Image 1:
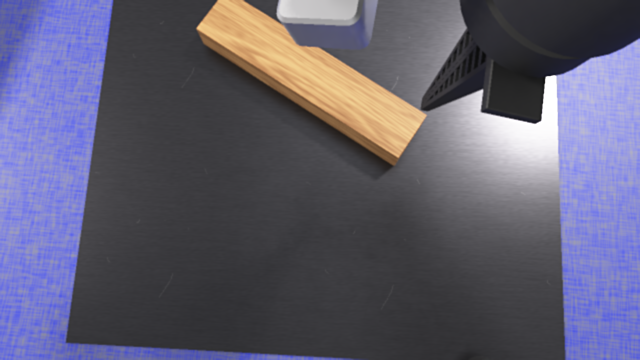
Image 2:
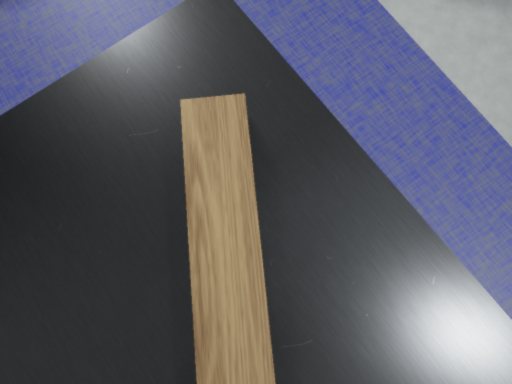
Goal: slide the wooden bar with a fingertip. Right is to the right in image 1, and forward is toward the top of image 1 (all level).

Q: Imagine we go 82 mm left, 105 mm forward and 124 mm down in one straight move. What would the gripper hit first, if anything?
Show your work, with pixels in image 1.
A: Path of the gripper's tip: (424, 104) to (302, 38)
Height above the table: 138 mm to 14 mm
After 160 mm, a finger hits the wooden bar at (315, 48).
Answer: The wooden bar
